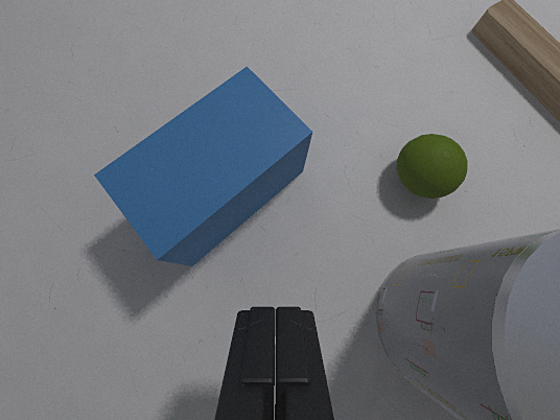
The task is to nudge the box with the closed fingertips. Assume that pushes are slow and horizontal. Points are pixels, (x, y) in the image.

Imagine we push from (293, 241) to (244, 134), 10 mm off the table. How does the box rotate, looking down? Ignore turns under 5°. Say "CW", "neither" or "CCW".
CCW
